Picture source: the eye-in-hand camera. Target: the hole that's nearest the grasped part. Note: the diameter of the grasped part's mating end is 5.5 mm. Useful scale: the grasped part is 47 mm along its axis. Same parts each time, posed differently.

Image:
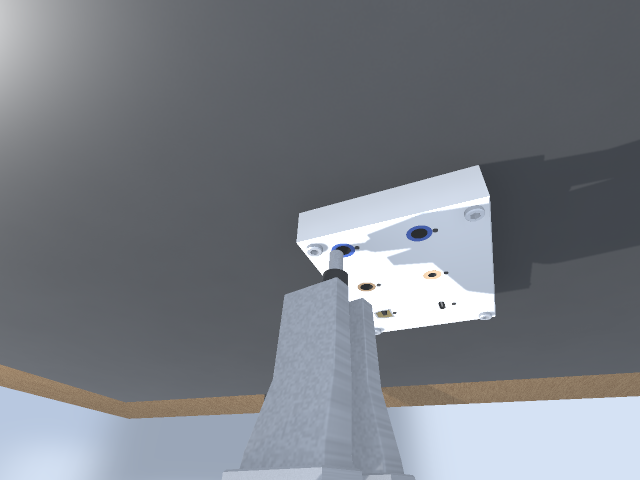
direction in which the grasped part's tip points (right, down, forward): [0.05, -0.80, 0.60]

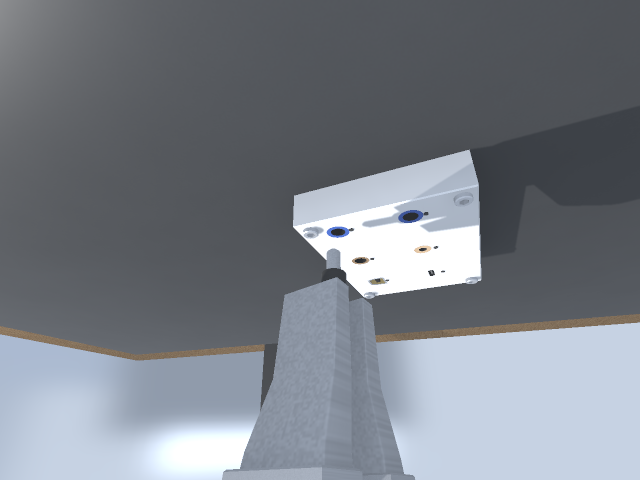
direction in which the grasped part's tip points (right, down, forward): [0.00, -0.80, 0.59]

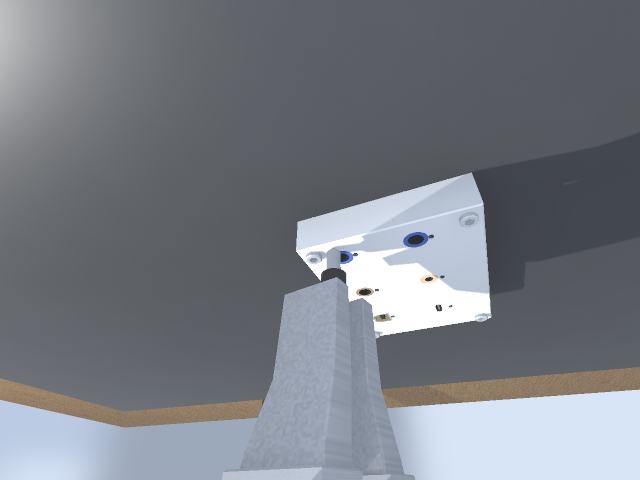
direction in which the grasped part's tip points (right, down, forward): [0.00, -0.80, 0.59]

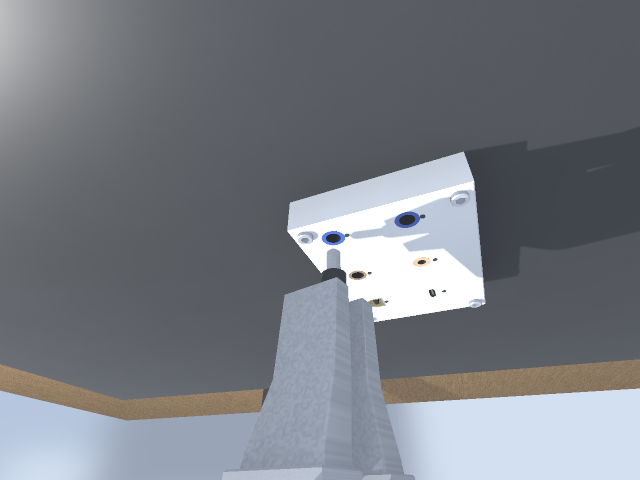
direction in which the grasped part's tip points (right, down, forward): [0.00, -0.80, 0.59]

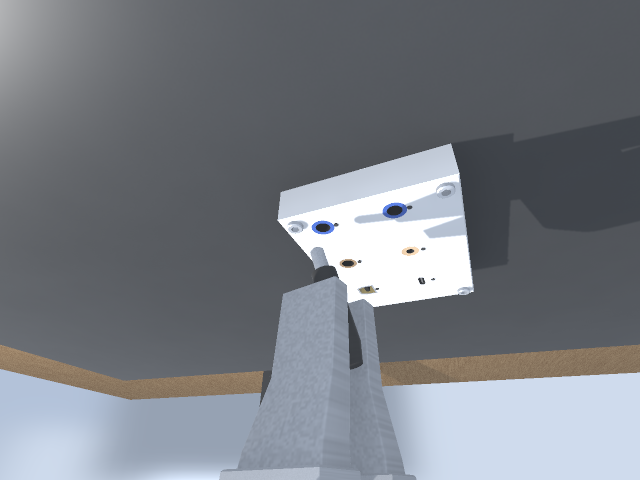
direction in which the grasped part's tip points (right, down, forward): [-0.27, -0.78, 0.56]

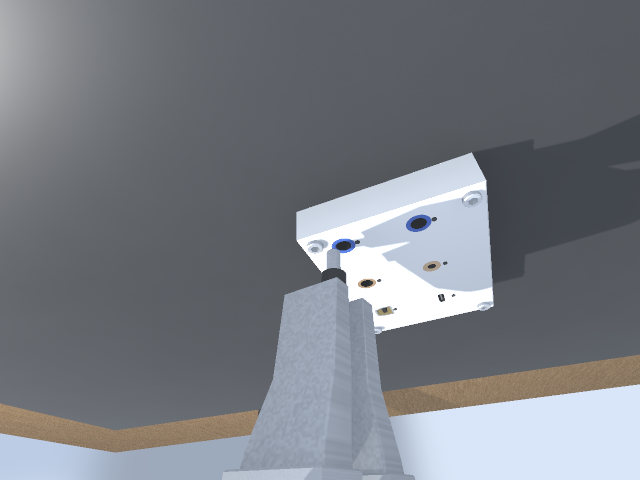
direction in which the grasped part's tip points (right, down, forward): [0.00, -0.80, 0.59]

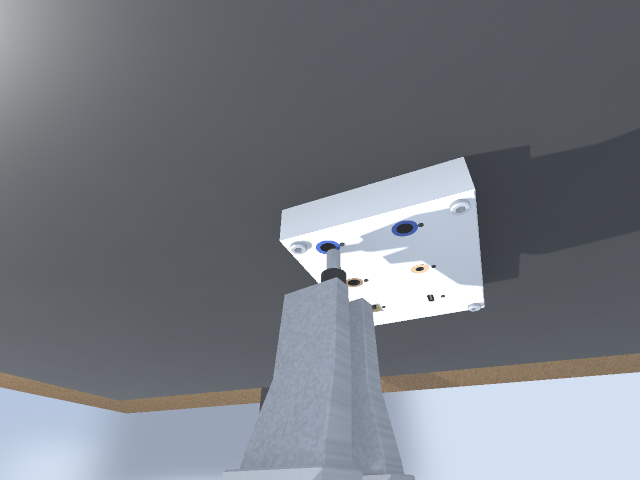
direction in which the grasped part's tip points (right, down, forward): [0.00, -0.80, 0.59]

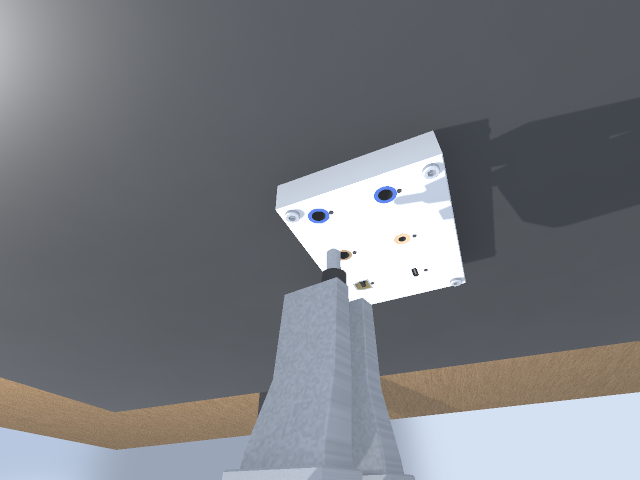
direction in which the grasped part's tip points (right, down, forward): [0.00, -0.80, 0.59]
